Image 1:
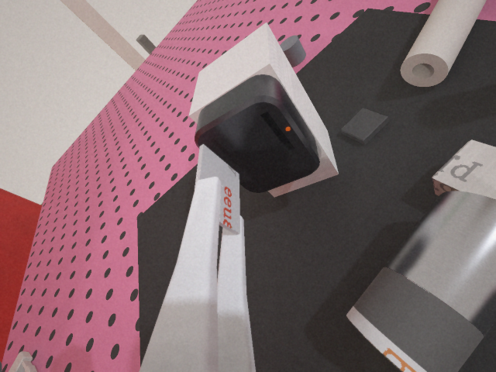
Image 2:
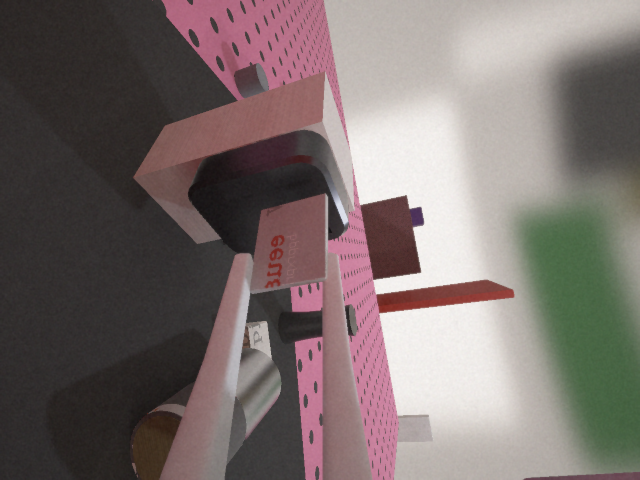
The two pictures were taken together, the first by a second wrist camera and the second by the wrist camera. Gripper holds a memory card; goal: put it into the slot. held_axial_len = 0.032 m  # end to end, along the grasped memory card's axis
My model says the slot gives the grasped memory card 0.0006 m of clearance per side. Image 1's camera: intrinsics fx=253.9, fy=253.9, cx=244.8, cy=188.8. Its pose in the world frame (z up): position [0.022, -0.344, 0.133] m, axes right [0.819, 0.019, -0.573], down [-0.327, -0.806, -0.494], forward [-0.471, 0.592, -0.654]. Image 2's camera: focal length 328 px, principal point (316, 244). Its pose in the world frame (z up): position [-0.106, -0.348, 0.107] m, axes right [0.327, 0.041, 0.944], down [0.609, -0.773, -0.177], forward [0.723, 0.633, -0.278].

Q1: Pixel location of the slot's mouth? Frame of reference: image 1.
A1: (278, 133)
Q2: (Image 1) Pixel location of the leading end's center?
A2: (220, 160)
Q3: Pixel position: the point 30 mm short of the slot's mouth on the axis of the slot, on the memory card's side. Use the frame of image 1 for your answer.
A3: (283, 188)
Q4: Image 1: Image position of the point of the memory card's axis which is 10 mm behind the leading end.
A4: (220, 177)
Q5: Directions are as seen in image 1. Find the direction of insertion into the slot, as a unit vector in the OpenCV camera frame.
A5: [0.02, -0.81, 0.59]
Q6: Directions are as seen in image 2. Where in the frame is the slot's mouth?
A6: (302, 235)
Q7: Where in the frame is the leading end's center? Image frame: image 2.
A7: (293, 203)
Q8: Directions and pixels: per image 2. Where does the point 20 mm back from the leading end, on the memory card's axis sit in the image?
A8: (289, 251)
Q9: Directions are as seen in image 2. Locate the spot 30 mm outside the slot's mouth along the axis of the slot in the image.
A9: (296, 298)
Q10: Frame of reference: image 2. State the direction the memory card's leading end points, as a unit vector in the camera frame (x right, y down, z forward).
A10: [0.02, -0.81, 0.59]
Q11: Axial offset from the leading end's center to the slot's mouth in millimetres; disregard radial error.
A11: 8.8 mm
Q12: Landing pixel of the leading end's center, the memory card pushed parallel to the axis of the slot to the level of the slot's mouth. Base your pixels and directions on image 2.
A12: (295, 186)
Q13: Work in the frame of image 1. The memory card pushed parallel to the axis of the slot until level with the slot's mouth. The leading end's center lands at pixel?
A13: (222, 146)
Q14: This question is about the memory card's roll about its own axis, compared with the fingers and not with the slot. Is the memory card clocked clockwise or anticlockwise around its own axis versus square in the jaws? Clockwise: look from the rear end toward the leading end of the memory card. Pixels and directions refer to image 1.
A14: anticlockwise
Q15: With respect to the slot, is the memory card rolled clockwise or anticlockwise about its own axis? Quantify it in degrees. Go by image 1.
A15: 2° anticlockwise
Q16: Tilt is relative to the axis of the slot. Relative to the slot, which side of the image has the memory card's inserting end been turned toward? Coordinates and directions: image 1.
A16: Left
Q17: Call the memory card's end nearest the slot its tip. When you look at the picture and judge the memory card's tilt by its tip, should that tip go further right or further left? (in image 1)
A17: The tip should go further right.
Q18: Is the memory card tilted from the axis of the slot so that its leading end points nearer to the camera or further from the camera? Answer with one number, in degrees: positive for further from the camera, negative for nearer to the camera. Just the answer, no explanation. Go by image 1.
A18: 2
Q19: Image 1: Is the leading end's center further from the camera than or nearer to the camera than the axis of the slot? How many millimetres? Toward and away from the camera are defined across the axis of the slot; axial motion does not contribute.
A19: 8.6 mm further
